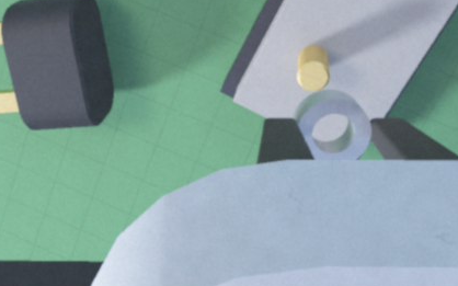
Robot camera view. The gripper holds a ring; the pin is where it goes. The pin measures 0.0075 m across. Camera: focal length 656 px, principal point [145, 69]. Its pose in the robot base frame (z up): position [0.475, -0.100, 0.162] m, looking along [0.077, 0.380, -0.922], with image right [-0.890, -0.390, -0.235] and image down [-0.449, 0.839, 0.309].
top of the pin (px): [313, 77]
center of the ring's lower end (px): [327, 122]
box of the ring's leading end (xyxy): [291, 89, 362, 154]
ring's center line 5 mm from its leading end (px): [332, 131]
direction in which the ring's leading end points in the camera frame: [0.05, -0.29, 0.96]
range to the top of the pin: 16.0 cm
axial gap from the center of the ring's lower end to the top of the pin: 24.2 mm
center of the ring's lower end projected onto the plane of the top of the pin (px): [325, 83]
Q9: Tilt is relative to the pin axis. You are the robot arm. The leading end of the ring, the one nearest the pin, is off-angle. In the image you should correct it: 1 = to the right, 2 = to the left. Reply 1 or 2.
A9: 1
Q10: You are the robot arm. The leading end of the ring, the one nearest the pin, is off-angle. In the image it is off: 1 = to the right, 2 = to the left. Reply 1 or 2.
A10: 2
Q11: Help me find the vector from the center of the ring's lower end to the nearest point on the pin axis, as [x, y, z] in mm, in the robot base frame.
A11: [3.0, 0.0, 0.0]
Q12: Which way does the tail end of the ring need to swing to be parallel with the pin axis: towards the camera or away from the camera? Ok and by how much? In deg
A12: away, 1 deg
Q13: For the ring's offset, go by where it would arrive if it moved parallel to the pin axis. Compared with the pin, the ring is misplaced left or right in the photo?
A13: Right
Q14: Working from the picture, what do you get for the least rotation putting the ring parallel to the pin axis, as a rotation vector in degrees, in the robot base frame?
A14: [-6, 9, 0]
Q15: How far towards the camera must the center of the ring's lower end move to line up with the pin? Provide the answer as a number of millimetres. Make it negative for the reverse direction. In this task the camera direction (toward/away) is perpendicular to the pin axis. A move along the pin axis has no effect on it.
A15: 1.5
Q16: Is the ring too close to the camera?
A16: No.
